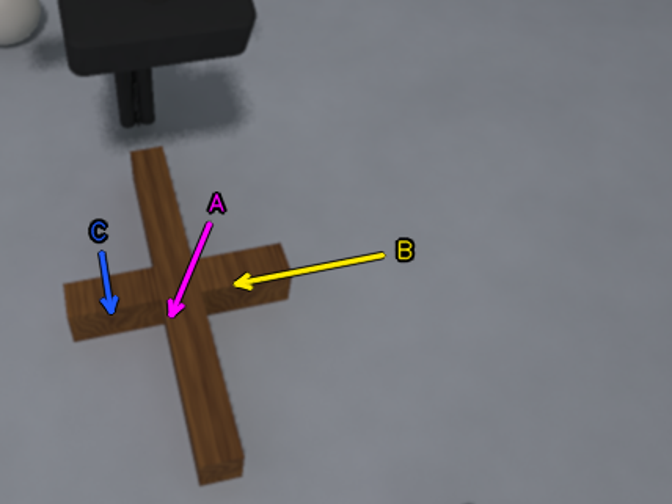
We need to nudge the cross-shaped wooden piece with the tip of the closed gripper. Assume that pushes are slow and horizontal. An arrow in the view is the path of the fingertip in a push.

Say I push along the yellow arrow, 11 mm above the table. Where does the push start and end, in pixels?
From (382, 255) to (236, 283)

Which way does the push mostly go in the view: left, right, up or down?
left

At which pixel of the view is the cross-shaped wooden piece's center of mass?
(178, 291)

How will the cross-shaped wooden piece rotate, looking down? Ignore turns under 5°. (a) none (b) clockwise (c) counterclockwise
a
